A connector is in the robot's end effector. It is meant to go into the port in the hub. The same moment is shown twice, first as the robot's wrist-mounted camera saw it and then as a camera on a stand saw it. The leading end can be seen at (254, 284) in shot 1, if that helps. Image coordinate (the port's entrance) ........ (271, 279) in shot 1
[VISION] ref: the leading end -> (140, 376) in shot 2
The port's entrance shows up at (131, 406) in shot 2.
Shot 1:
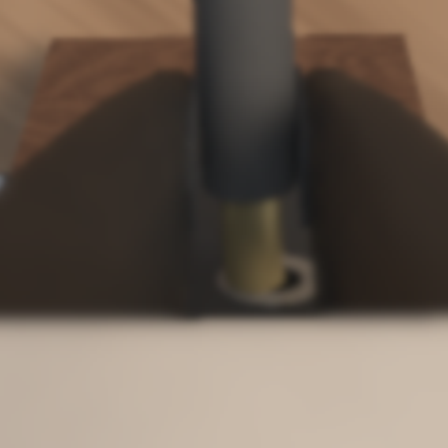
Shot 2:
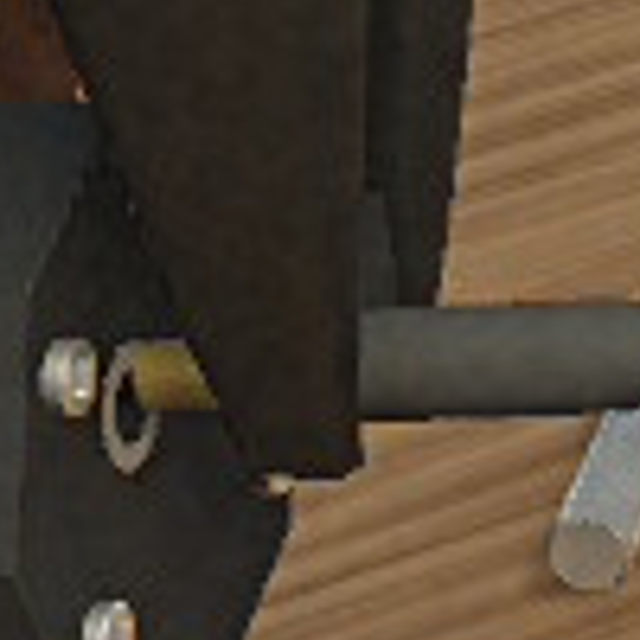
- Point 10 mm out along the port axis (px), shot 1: (270, 181)
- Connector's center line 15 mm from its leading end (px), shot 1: (248, 141)
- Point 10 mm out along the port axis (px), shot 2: (249, 412)
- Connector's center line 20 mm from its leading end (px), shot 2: (377, 365)
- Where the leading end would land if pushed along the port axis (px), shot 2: (136, 376)
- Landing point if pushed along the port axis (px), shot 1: (254, 287)
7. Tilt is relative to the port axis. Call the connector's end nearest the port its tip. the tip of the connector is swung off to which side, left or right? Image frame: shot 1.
right
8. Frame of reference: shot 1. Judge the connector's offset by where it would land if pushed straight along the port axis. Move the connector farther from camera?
Yes
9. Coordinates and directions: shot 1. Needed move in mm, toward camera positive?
-1.8 mm
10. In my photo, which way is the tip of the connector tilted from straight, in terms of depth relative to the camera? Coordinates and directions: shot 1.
Away from the camera
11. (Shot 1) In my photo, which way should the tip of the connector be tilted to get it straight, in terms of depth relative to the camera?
Toward the camera
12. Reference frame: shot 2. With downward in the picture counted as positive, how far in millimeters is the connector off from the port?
-2.3 mm
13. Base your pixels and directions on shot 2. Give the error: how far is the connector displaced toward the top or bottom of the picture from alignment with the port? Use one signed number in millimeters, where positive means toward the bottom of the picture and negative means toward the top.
-2.3 mm
